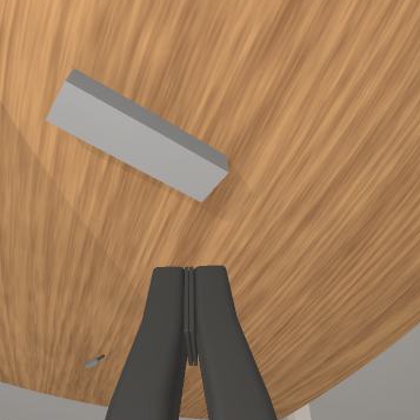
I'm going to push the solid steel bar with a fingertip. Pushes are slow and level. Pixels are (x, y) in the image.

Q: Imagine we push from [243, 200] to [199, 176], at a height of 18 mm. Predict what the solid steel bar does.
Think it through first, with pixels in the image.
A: In the image, it goes mostly left.
The center of mass is at [140, 138]. Projected to the push's height, it's at [138, 143].
The push's line passes through the center of mass.
Pushing left, through the center of mass, slides it with almost no turn.
Answer: It slides along with almost no turn.
